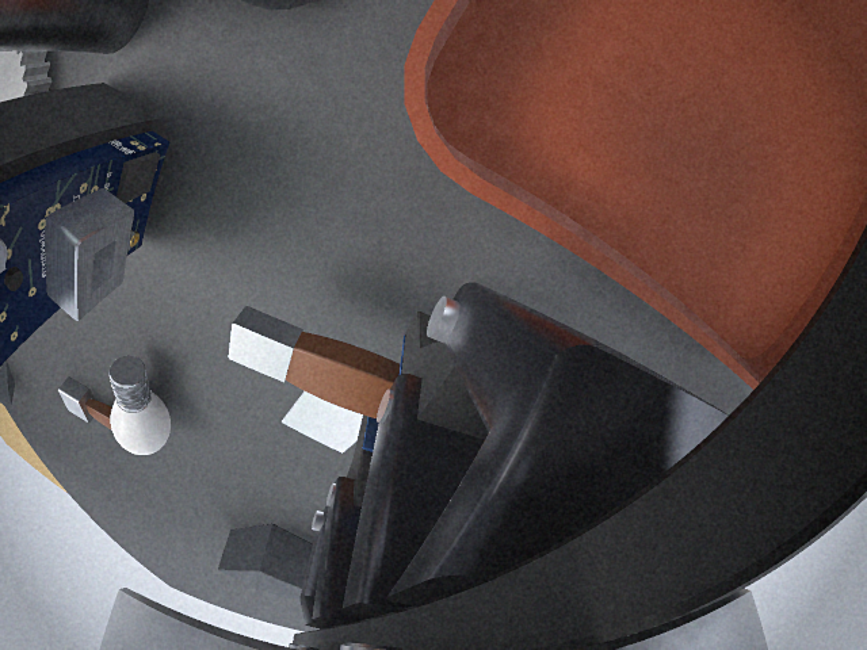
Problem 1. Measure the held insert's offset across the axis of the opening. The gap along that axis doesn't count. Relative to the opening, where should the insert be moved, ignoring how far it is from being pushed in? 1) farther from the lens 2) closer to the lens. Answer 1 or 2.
2
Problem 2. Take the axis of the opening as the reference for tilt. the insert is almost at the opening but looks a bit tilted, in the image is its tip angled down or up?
its tip is angled down.
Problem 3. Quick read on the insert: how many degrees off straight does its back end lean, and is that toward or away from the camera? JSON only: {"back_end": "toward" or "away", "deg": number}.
{"back_end": "toward", "deg": 8}
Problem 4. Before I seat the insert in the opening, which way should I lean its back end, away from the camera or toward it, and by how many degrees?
Away from the camera, by 8 degrees.
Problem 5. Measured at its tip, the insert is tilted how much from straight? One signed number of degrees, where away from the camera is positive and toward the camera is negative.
+8°
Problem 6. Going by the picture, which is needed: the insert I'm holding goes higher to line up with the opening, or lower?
lower
